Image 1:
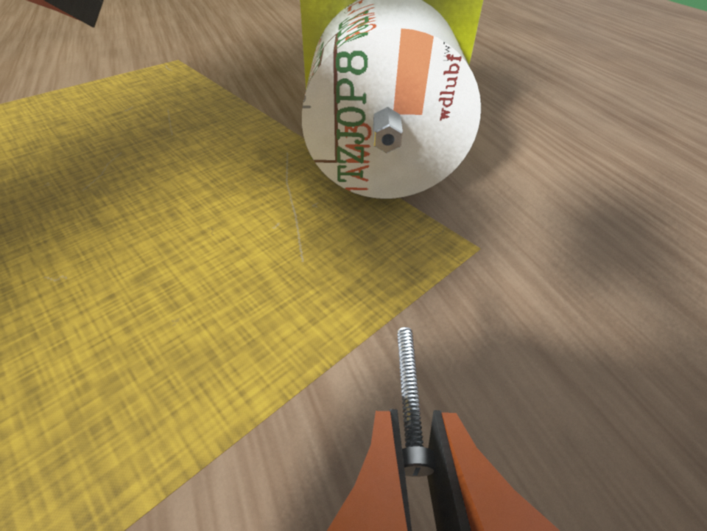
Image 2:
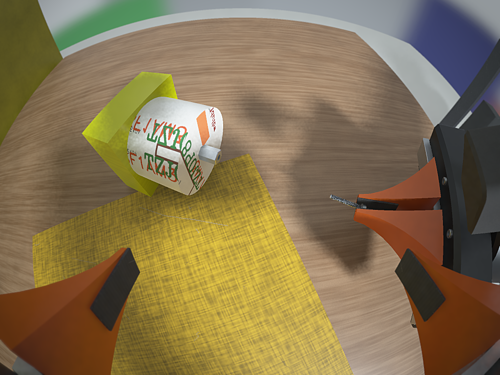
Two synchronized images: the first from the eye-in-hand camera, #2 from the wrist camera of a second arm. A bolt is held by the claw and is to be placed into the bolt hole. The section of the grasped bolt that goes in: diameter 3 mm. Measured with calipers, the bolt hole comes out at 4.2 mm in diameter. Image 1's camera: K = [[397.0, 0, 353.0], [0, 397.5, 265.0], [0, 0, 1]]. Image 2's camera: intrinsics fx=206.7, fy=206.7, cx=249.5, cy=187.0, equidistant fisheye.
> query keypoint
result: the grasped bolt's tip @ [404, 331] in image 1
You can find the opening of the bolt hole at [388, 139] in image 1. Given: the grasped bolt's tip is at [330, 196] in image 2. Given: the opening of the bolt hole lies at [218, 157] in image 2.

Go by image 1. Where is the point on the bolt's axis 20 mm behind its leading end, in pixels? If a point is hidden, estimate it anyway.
[413, 437]
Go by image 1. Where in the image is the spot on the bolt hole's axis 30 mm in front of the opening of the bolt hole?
[392, 196]
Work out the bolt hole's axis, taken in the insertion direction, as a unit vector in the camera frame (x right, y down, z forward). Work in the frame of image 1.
[0.02, -0.72, 0.69]
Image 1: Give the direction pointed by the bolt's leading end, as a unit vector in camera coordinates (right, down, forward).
[0.02, -0.73, 0.69]
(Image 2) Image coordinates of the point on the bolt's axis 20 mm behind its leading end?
[357, 206]
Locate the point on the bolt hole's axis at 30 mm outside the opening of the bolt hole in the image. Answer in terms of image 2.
[263, 172]
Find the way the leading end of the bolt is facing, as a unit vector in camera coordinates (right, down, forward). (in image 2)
[-0.93, -0.34, 0.13]
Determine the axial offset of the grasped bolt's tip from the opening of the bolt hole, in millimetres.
73.5 mm
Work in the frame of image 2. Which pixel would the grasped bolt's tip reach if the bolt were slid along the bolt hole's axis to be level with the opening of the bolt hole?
[218, 157]
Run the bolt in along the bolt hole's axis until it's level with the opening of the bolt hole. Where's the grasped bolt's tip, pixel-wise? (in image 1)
[388, 138]
